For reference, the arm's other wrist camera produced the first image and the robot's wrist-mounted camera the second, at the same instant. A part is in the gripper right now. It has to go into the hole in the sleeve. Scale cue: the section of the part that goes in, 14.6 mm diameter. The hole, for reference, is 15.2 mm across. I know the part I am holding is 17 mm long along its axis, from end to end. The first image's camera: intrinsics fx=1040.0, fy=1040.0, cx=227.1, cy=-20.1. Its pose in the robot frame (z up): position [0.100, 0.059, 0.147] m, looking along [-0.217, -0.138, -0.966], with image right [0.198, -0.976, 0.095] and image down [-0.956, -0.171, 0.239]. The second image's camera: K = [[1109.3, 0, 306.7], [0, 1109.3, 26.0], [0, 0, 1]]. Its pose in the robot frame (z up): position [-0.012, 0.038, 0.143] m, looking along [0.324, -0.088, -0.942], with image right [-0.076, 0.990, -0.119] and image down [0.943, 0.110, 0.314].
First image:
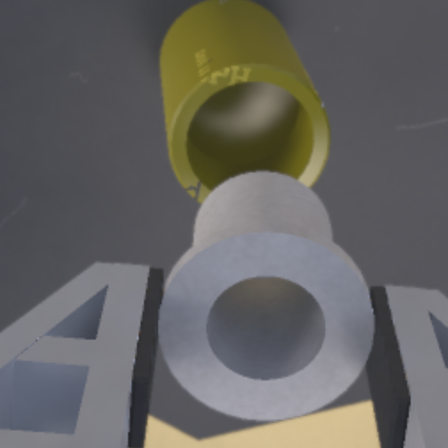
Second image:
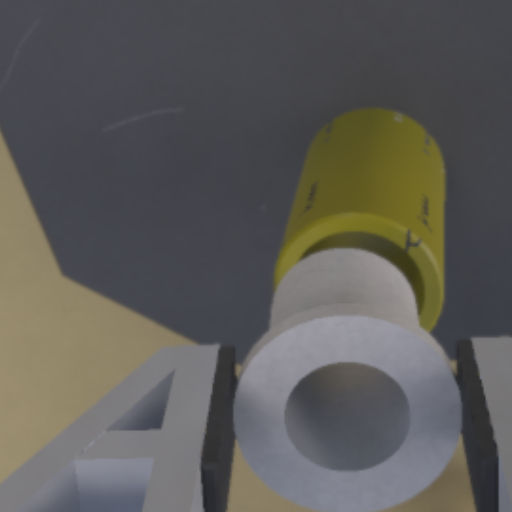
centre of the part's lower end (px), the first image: [262, 233]
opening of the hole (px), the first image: [250, 142]
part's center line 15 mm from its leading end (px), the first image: [265, 315]
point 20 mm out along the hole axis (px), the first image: [274, 221]
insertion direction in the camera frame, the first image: [-0.09, -0.24, 0.97]
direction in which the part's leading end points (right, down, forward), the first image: [0.01, -0.27, 0.96]
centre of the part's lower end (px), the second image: [344, 313]
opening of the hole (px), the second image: [357, 290]
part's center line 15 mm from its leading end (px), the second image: [347, 403]
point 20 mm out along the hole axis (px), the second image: [341, 403]
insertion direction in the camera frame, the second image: [0.12, -0.31, 0.94]
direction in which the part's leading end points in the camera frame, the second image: [0.01, -0.27, 0.96]
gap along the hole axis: 12.6 mm
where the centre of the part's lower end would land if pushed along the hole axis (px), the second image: [353, 250]
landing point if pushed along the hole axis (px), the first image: [249, 183]
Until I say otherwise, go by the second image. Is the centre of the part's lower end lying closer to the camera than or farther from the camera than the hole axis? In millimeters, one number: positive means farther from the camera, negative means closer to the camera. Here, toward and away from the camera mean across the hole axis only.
-5.0
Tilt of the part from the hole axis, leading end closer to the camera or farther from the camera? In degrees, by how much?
farther, 3°
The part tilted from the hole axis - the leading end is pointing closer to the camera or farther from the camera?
farther
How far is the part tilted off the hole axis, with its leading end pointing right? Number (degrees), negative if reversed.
-6
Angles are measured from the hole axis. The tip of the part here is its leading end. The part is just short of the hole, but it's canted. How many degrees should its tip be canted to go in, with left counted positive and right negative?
-6°
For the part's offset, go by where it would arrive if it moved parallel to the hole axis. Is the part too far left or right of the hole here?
left
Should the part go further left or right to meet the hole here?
right
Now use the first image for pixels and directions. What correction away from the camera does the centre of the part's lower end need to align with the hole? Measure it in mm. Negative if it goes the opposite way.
-4.9
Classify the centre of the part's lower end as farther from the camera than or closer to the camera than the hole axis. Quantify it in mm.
farther, 4.9 mm
